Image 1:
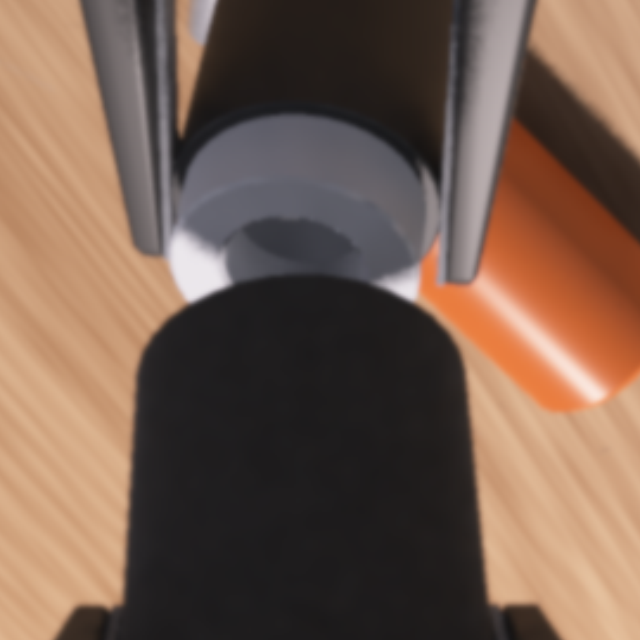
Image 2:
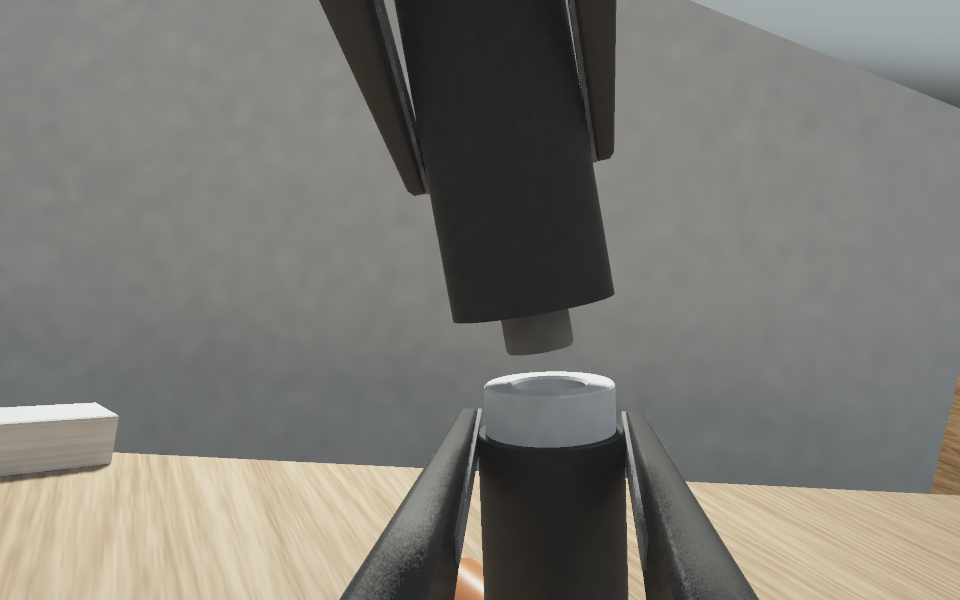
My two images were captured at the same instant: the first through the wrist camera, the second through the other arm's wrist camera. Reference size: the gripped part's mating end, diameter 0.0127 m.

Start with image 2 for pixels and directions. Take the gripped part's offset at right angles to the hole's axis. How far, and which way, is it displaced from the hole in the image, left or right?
1 mm left

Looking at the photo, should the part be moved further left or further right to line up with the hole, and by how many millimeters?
Further right, 1 mm

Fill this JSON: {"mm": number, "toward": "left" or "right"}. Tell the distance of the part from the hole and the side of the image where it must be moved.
{"mm": 1, "toward": "right"}

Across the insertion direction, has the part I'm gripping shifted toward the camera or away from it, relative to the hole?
It has shifted away from the camera.

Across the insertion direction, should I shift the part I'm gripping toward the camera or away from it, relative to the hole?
I should shift it toward the camera.

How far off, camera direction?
1 mm too far from the camera.

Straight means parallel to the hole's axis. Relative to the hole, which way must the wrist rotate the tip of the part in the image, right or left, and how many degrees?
Left, 8.0 degrees
